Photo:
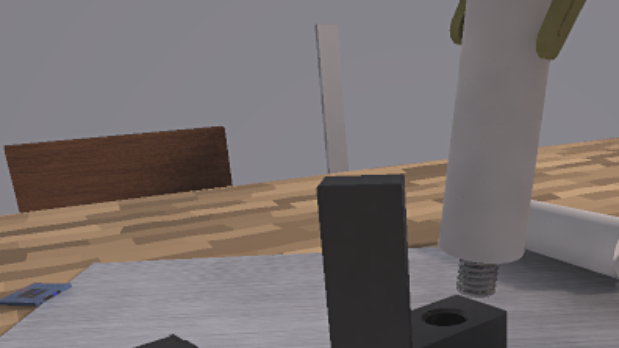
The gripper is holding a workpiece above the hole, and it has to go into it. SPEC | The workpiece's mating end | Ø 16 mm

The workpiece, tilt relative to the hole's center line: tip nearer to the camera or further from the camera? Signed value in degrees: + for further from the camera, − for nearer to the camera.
4

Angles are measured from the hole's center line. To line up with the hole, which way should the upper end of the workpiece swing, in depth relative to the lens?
Away from the lens

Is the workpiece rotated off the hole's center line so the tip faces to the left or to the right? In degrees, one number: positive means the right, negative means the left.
-7

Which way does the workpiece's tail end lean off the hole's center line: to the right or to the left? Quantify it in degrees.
Right, 7 degrees
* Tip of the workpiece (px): (475, 290)
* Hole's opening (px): (445, 316)
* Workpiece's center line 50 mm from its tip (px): (491, 166)
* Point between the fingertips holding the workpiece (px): (498, 48)
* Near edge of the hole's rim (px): (445, 324)
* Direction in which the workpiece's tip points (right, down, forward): [-0.09, 0.90, 0.43]

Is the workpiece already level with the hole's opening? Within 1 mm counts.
No
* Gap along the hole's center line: 11.1 mm
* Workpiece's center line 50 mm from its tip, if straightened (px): (474, 164)
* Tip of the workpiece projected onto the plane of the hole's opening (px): (476, 316)
